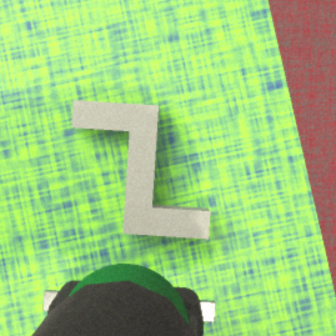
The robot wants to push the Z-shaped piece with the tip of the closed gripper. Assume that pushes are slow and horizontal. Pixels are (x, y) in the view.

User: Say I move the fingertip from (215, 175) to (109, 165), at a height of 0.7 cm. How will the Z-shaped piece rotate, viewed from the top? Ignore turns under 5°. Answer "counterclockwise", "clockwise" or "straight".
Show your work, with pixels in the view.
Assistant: In the view, it goes mostly left.
The center of mass is at (141, 168).
The push's line passes through the center of mass.
Pushing left, through the center of mass, slides it with almost no turn.
Answer: straight
